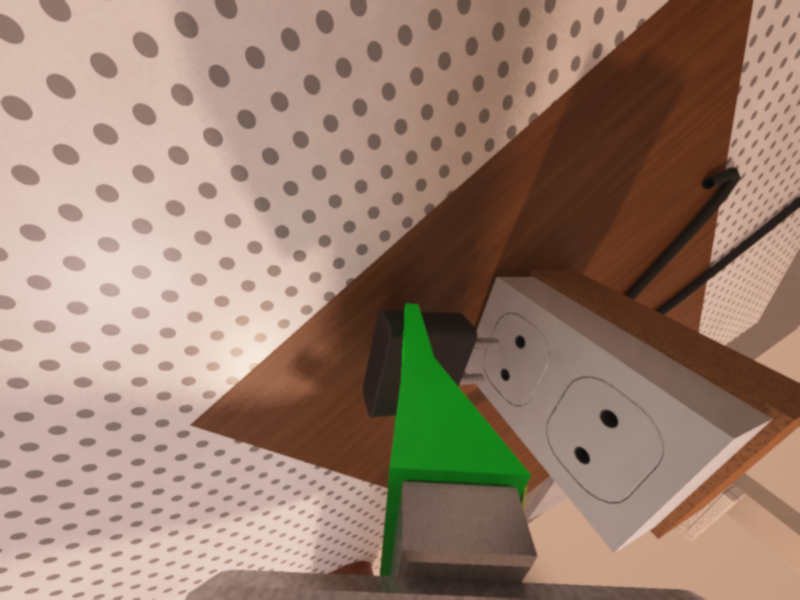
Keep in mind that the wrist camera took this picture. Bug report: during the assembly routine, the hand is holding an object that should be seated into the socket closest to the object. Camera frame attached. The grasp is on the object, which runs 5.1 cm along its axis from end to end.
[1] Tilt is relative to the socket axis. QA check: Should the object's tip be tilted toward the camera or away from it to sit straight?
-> The tip should be tilted 3° away from the camera.

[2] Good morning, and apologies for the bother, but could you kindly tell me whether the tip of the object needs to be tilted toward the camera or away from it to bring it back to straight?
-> Away

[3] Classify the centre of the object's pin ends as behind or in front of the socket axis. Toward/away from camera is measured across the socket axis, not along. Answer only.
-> in front

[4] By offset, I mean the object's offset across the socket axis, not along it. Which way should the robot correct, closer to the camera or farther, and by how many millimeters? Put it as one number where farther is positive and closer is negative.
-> +1.2 mm

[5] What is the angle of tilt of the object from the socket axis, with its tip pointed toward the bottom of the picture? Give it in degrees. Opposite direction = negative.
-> +5

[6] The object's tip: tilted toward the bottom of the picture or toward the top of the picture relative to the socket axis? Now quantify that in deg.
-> down, 5°

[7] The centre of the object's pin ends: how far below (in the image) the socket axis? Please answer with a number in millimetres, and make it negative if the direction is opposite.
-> -0.4
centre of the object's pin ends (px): [489, 361]
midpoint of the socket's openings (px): [512, 358]
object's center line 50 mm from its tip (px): [377, 365]
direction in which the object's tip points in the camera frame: [0.93, 0.04, 0.36]
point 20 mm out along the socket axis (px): [477, 364]
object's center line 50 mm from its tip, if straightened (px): [380, 377]
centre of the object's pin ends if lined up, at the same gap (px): [487, 362]
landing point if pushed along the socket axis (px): [514, 357]
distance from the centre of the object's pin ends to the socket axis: 1.3 mm
